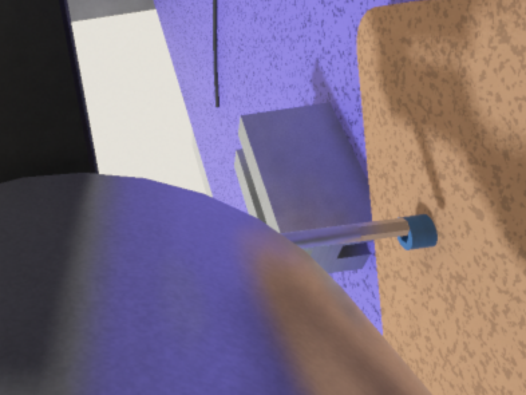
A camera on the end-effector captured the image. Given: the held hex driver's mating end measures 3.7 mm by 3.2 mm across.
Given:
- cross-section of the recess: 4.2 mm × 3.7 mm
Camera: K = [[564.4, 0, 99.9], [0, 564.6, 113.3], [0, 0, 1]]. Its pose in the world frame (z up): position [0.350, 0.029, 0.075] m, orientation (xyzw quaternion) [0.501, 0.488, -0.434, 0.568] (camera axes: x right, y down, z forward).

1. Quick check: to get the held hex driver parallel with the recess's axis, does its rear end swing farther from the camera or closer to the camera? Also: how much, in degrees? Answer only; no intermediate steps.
1.7° closer
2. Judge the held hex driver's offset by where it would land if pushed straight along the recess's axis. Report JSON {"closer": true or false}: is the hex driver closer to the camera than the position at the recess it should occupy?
{"closer": true}
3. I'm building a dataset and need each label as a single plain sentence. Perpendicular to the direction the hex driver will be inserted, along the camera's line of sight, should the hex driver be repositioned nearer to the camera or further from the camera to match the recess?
It should be repositioned further from the camera.
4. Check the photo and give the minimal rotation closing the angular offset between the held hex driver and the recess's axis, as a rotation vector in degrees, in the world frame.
[-2, 0, 0]
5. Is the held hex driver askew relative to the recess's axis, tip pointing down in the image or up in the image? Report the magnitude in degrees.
0.8° down
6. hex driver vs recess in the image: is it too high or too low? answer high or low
high
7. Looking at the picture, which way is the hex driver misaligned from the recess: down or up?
Up
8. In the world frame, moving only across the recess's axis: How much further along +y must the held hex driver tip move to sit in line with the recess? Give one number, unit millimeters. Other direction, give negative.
-7.2
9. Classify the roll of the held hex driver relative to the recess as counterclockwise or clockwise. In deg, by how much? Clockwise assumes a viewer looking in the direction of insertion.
Can't tell exactly from this view: somewhere between 28.0° clockwise and 6.0° counterclockwise. A closer look or another angle would help.
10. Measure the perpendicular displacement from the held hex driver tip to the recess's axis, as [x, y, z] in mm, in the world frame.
[4.5, -7.2, 0.0]
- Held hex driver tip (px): (405, 226)
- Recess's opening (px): (403, 233)
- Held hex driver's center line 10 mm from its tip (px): (357, 232)
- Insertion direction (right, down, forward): [0.99, -0.15, -0.02]
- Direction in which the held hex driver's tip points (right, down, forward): [0.99, -0.14, -0.05]
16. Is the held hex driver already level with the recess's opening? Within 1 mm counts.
No
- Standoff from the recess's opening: 2.9 mm
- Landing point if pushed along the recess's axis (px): (419, 224)
